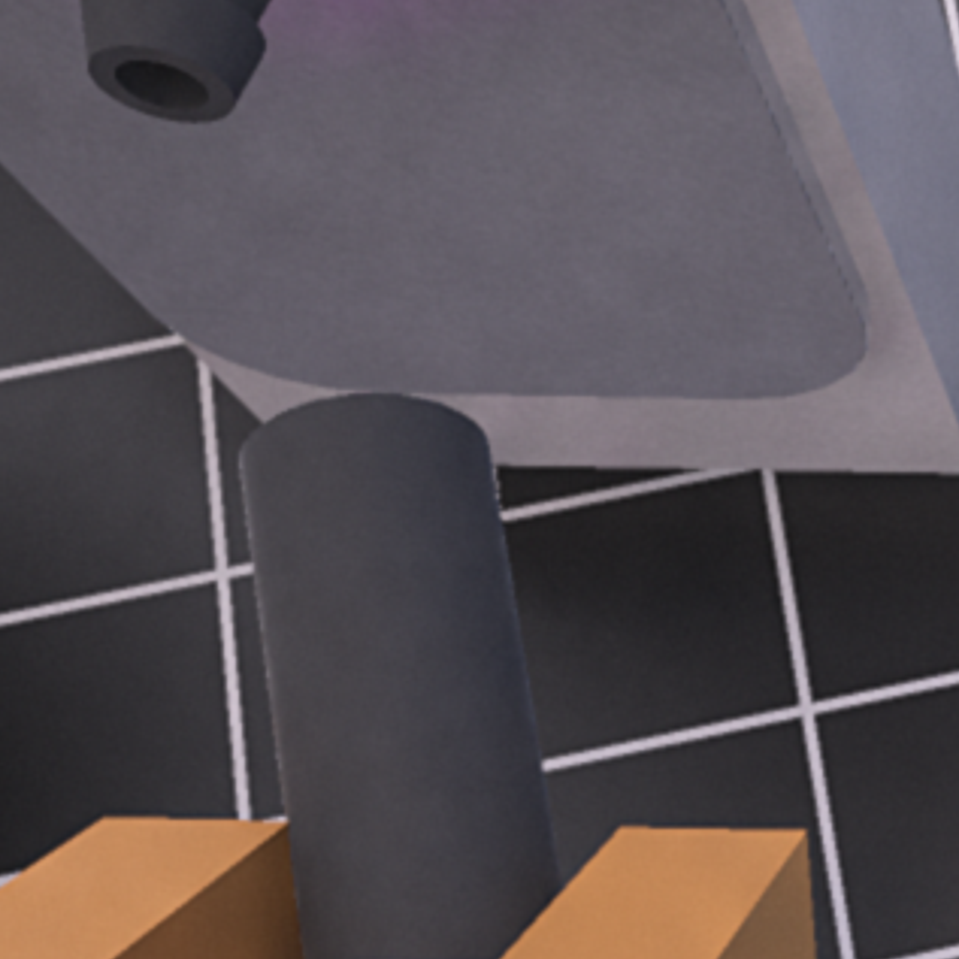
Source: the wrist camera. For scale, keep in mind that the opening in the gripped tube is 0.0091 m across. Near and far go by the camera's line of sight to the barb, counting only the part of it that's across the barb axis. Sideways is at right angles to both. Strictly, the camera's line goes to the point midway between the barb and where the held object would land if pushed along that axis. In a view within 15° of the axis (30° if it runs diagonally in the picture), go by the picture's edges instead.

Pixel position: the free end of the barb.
(161, 85)
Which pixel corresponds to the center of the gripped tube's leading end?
(366, 451)
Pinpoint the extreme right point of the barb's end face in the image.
(234, 104)
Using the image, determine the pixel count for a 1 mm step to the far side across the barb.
9.9
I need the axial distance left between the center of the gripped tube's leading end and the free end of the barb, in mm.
20.4 mm
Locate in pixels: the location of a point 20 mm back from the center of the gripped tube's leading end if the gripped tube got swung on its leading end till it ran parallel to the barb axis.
(301, 844)
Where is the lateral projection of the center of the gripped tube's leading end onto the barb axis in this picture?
(89, 446)
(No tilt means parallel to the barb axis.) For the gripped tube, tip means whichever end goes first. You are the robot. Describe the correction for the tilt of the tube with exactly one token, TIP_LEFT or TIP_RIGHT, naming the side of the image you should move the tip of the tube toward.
TIP_RIGHT
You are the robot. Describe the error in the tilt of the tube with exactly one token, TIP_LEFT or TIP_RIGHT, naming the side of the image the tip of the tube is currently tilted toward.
TIP_LEFT
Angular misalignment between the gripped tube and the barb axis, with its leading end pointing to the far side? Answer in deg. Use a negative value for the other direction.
+9
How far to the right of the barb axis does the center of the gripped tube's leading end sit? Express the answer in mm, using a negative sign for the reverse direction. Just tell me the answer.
+11.9
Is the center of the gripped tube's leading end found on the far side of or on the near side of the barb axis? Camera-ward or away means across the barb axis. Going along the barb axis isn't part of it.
Near side
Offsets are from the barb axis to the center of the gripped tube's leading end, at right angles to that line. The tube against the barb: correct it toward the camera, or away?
away
